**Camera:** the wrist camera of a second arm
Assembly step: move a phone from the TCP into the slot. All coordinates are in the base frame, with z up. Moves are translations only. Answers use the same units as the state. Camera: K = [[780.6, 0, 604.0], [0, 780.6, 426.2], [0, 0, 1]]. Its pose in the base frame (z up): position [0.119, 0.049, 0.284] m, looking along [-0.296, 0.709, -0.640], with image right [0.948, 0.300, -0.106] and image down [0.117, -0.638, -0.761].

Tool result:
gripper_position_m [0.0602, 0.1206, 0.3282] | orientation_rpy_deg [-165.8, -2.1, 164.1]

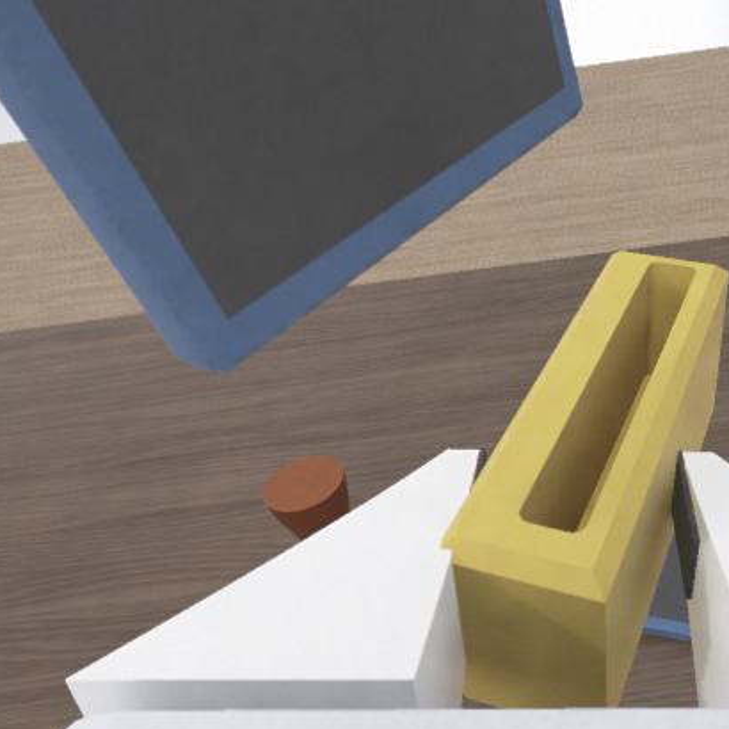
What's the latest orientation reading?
[-165.8, -2.1, 164.1]

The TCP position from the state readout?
[0.0602, 0.1206, 0.3282]

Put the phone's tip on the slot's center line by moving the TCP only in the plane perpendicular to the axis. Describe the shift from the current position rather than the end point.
[0.0214, 0.0133, -0.0022]

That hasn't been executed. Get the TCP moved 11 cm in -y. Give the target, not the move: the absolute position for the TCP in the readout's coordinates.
[0.0602, 0.0106, 0.3282]
